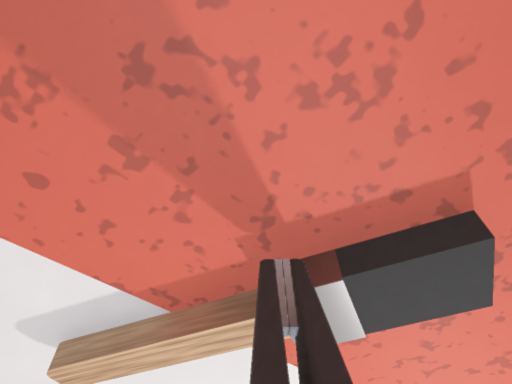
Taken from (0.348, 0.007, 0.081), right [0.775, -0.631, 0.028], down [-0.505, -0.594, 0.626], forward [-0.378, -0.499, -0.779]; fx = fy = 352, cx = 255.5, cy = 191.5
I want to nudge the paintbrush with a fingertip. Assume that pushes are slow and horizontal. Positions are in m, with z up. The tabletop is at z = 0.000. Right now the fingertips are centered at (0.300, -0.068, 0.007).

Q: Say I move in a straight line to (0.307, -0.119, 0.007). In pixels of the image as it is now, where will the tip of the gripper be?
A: (373, 319)

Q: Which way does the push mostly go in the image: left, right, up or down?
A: right

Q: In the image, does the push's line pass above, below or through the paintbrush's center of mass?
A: Above it

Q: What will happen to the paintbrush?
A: It slides, and turns clockwise by about 25° (seen from above).
